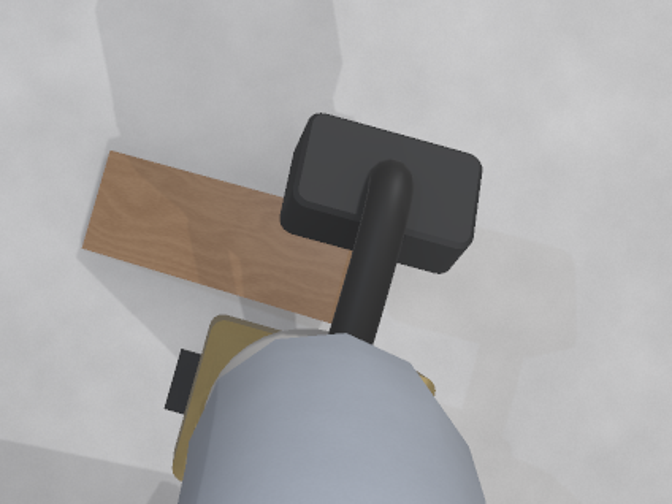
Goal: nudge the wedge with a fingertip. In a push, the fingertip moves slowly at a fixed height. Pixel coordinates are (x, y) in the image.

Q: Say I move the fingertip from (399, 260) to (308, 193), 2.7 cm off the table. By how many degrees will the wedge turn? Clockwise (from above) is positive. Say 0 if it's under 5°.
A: -23
